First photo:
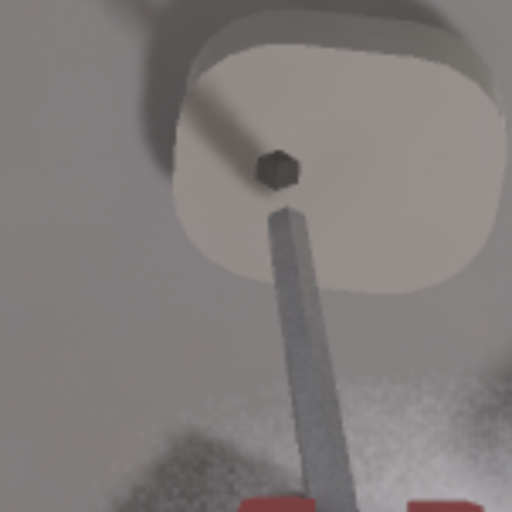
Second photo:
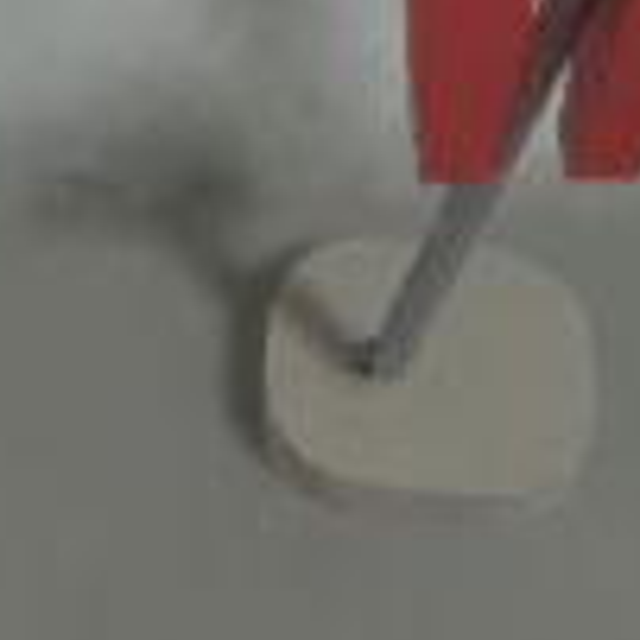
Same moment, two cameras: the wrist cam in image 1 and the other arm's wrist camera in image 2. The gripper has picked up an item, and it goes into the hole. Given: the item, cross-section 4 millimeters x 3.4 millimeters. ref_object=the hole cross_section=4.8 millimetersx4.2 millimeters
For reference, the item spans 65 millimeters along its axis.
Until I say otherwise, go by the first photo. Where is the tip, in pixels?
(285, 221)

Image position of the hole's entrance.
(277, 170)

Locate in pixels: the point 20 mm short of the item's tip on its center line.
(308, 365)

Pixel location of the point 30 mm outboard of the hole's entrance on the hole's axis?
(257, 384)

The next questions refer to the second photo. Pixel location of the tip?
(386, 367)

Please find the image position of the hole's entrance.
(369, 357)

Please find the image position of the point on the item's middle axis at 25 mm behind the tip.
(456, 226)

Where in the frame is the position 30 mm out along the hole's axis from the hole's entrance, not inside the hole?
(401, 182)

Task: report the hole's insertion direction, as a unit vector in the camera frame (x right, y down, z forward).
[0.04, 0.64, 0.77]

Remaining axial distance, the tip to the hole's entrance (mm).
3.7 mm

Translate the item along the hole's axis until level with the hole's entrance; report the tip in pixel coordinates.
(382, 386)

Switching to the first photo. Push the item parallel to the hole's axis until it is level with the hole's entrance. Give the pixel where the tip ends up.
(287, 198)

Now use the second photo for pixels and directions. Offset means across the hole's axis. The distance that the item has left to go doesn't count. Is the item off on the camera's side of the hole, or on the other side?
the camera's side

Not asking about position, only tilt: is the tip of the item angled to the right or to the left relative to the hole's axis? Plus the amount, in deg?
left, 8 degrees

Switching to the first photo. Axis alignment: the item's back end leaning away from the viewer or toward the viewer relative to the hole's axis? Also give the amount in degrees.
0 degrees
